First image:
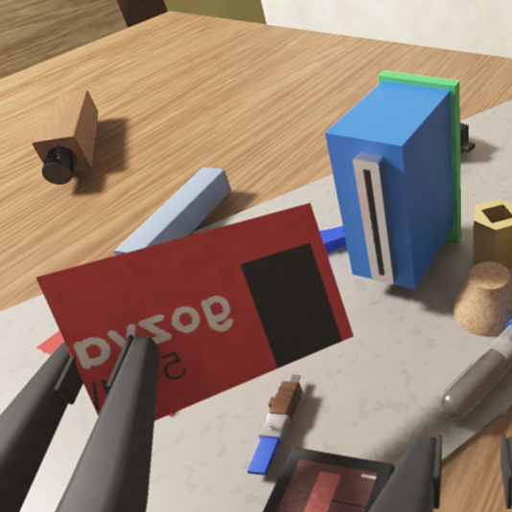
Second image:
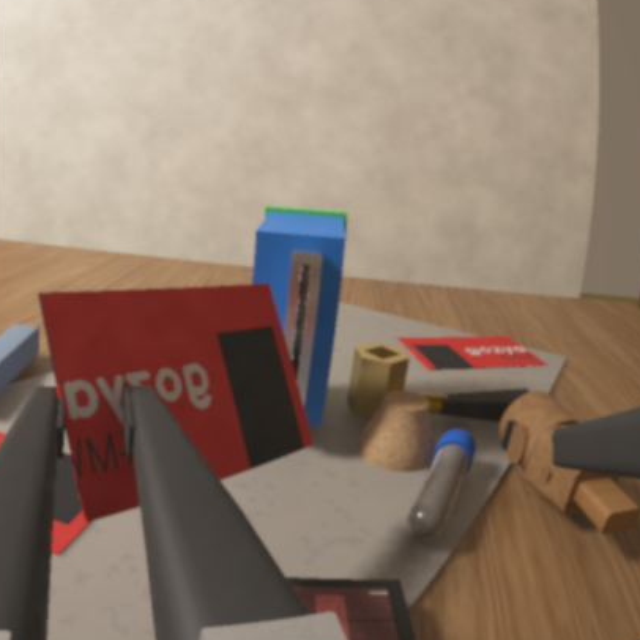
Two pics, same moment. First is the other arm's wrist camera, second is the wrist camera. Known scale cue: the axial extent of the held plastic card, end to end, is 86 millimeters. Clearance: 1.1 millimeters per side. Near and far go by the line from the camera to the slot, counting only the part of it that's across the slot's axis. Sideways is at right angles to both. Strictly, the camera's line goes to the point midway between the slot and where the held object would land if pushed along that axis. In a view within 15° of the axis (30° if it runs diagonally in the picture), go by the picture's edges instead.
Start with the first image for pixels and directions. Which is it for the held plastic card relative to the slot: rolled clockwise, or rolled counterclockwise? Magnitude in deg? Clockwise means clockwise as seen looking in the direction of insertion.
counterclockwise, 30°

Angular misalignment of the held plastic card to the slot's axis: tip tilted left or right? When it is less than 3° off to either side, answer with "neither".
right

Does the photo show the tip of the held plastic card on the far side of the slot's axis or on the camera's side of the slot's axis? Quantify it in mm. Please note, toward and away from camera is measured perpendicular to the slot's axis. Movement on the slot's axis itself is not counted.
camera's side, 2.5 mm

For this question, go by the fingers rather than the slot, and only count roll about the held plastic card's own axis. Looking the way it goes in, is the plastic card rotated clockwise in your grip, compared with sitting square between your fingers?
No

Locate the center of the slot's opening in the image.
(374, 227)

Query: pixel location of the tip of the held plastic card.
(332, 271)

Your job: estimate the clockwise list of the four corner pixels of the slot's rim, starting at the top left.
(363, 169), (370, 170), (384, 276), (378, 275)

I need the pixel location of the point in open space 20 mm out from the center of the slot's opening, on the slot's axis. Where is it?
(353, 255)

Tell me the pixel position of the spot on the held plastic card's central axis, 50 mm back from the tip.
(197, 318)

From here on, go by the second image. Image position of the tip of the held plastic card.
(291, 363)

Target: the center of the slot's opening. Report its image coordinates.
(298, 339)

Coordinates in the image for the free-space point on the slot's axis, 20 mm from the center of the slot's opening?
(295, 357)

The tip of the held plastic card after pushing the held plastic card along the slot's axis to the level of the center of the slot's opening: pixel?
(298, 330)

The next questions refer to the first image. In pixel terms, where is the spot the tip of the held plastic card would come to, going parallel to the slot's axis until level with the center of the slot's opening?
(372, 220)
